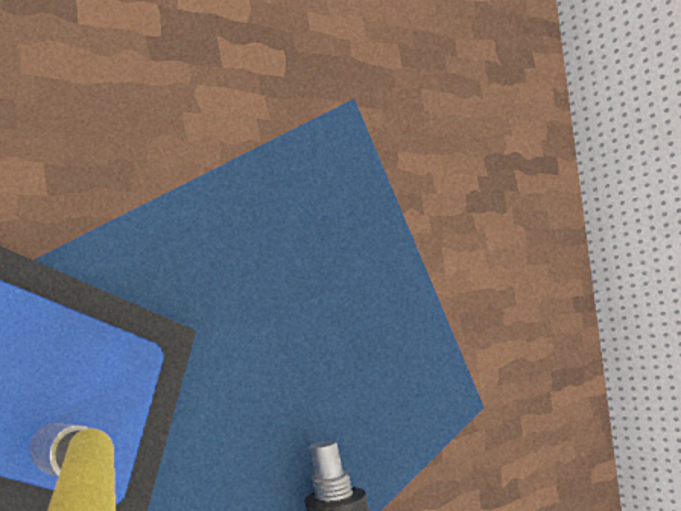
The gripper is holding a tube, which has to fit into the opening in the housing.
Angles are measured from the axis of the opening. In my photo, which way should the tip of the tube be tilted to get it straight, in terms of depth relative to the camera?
Toward the camera
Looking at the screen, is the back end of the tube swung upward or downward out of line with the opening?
downward
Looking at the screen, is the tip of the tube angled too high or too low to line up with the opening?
Too high
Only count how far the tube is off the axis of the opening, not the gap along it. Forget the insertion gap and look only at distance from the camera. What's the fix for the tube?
Move it toward the camera.
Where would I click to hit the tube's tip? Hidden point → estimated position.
(91, 450)
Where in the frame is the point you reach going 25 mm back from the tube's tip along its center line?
(88, 469)
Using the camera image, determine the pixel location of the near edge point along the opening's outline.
(55, 449)
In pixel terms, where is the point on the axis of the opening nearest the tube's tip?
(84, 455)
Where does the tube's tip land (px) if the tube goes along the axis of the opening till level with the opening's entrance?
(84, 449)
